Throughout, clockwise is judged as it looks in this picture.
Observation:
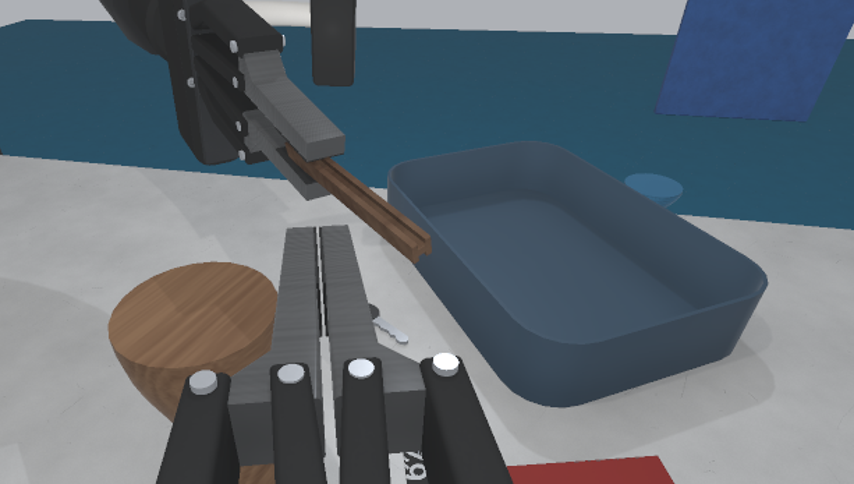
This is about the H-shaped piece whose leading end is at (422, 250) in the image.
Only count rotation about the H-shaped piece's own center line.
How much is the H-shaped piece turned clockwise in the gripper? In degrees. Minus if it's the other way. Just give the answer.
-14
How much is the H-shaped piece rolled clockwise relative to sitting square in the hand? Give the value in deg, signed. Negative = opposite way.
-14
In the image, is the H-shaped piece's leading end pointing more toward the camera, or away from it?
toward
